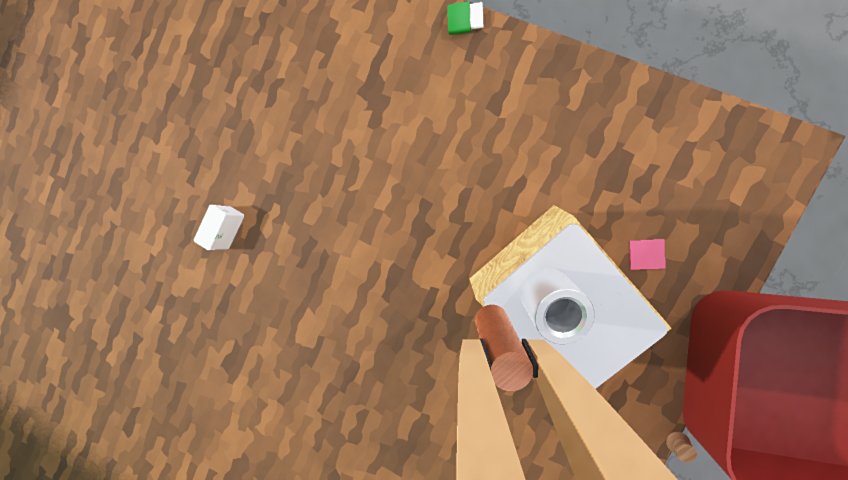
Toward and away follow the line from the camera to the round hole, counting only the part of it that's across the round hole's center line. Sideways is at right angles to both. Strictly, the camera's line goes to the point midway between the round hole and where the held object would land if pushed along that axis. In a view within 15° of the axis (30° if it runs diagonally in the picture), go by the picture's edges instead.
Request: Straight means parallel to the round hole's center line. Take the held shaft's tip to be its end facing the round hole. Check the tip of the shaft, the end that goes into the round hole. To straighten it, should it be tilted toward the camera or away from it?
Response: Toward the camera

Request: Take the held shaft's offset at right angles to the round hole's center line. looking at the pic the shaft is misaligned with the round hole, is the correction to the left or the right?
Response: to the right

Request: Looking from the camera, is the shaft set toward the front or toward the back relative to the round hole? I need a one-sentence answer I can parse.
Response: It is set toward the front.

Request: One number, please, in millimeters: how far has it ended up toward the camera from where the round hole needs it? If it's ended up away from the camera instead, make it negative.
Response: +23.1 mm

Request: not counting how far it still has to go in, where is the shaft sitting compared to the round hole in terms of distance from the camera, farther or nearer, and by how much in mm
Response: nearer, 23.1 mm
